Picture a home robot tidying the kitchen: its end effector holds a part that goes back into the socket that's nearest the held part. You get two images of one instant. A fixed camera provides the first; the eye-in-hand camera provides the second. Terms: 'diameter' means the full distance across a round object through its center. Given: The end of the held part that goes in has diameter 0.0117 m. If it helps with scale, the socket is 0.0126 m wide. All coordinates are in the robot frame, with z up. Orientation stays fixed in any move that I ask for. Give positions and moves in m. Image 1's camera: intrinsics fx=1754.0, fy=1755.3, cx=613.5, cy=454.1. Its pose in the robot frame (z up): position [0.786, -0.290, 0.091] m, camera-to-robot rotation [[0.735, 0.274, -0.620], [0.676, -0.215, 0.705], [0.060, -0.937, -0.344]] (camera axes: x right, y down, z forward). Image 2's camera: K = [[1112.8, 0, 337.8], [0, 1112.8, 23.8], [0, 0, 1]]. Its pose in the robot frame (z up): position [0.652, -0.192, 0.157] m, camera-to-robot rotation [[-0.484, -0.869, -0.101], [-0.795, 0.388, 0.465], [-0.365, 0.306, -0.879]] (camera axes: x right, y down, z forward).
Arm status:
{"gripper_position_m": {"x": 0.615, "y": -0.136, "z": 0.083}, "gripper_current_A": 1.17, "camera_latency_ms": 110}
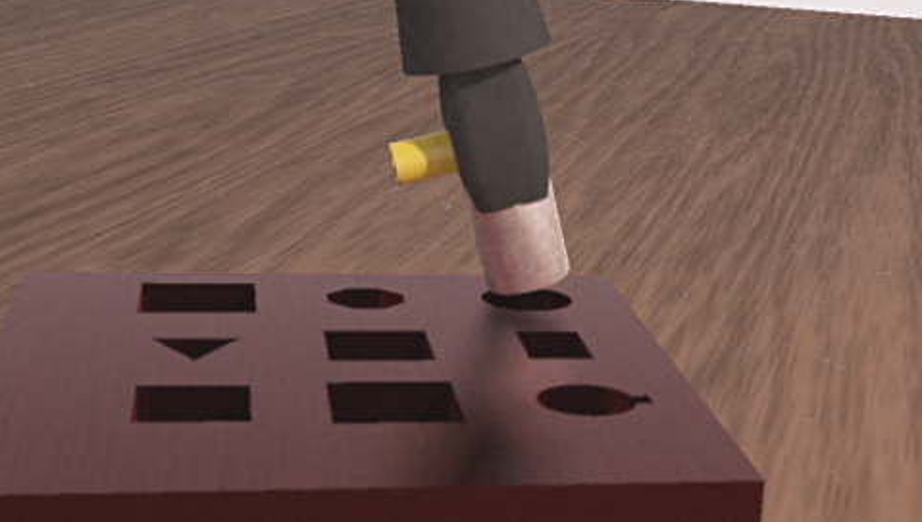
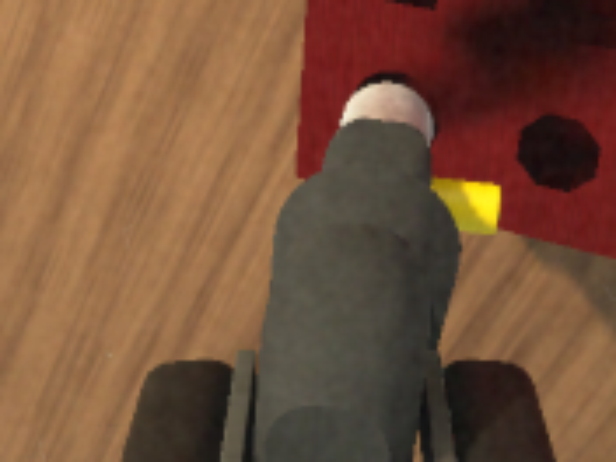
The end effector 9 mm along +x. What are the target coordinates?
{"x": 0.624, "y": -0.136, "z": 0.083}

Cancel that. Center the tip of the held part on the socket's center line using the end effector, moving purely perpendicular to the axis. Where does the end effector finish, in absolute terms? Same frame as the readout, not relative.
{"x": 0.615, "y": -0.136, "z": 0.083}

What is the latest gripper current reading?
1.17 A
